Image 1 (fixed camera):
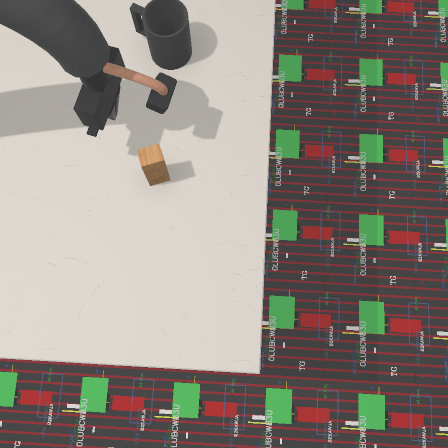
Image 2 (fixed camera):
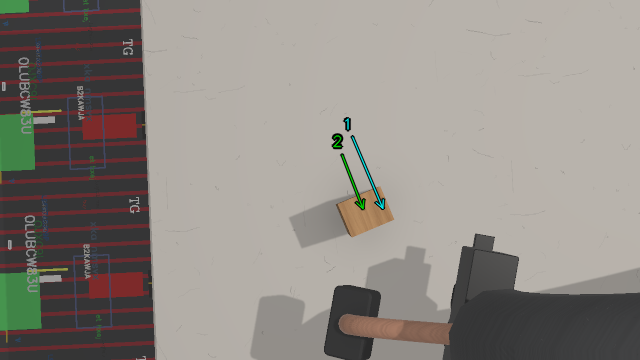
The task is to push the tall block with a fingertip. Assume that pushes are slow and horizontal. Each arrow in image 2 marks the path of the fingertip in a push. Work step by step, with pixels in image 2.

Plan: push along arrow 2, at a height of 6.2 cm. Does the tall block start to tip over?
Center of mass: [363, 211]
Path: [342, 154] to [362, 208]
The push is 6.2 cm up, and the edge of the base is 1.4 cm past the center of mass.
Tipping takes table friction over about 0.2, and most tables have more.
Answer: Yes
